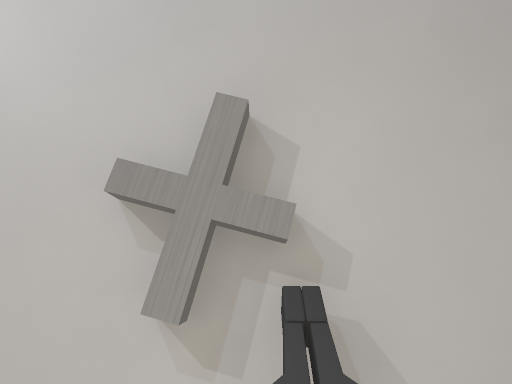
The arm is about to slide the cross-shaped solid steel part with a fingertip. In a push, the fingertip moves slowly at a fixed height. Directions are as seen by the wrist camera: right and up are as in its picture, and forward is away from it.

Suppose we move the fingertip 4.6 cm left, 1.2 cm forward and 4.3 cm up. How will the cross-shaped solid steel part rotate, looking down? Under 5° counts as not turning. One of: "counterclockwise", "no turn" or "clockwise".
no turn

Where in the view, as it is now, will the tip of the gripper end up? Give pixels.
[189, 190]
